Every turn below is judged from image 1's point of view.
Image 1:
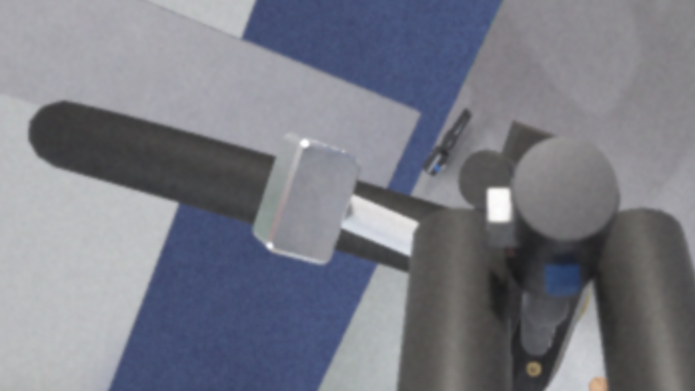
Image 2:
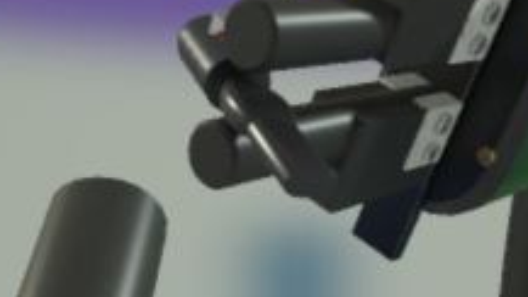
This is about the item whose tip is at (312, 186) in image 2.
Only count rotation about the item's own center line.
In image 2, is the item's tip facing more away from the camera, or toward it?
Toward
